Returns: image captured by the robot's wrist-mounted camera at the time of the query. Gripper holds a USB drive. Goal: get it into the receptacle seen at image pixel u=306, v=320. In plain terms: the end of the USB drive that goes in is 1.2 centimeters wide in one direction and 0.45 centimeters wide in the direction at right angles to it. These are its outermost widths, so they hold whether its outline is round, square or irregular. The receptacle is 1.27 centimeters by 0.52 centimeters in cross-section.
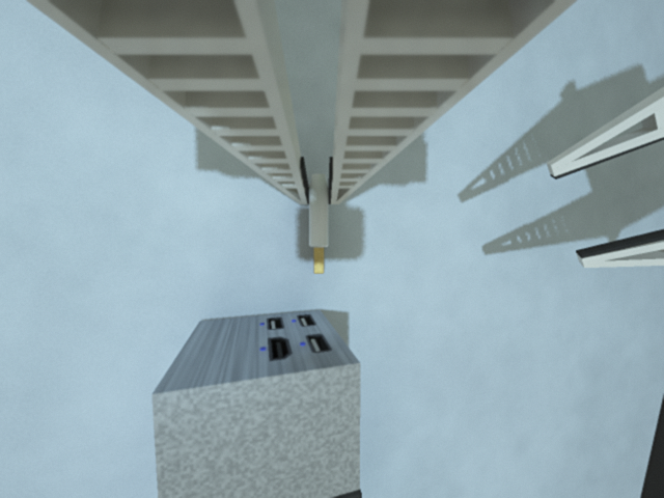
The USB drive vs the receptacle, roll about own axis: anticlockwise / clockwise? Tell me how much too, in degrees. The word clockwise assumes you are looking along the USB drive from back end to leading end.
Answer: 15° clockwise
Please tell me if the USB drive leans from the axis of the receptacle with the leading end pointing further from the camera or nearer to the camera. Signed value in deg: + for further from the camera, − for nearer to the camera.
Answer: +3
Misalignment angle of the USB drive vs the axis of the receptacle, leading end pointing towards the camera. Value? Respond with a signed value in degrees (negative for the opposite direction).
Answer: -3
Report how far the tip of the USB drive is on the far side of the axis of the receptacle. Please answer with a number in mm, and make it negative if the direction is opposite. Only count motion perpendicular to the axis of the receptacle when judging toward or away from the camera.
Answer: +6.4
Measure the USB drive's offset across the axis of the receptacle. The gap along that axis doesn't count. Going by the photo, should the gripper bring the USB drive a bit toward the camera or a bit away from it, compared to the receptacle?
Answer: A bit toward the camera, 6.4 mm.
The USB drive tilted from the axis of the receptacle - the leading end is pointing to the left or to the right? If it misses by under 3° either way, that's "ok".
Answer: ok
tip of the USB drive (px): [319, 270]
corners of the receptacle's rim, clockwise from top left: [298, 315], [309, 314], [314, 324], [302, 326]
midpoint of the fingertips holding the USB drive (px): [319, 199]
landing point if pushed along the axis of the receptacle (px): [319, 314]
